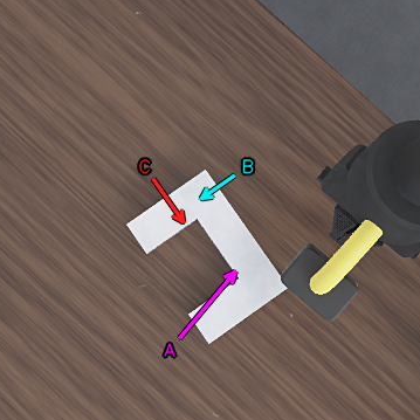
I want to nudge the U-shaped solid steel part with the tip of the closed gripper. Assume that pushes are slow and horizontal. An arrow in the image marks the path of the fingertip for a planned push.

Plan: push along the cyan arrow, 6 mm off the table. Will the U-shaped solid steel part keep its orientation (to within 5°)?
No.
